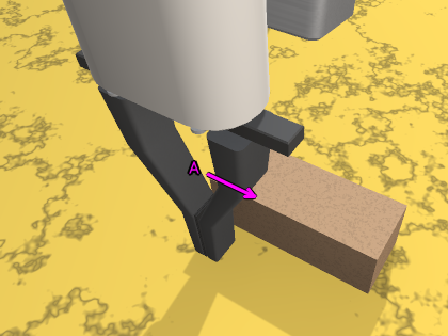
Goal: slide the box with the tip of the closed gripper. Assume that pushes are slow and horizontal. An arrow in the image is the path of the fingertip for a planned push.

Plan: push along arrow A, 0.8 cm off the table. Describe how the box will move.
It slides along with almost no turn.
